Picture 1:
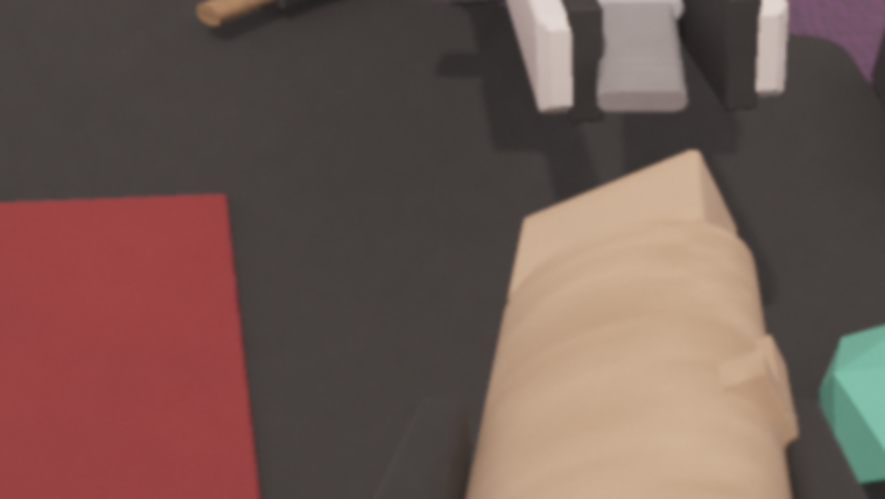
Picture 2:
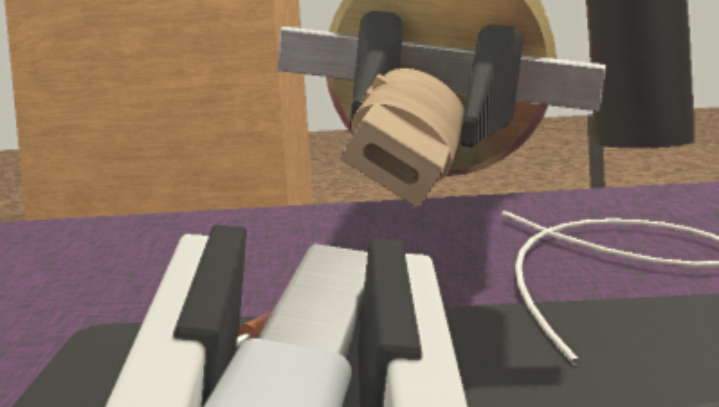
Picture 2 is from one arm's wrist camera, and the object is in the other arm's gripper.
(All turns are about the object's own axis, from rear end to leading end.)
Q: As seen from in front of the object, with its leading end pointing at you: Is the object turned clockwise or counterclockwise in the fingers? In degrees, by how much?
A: Clockwise, 25 deg
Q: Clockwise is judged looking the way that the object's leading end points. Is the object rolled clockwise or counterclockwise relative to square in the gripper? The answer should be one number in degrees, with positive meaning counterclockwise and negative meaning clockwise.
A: 25
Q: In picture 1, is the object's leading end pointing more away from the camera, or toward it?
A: Away
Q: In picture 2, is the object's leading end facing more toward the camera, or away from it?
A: Toward
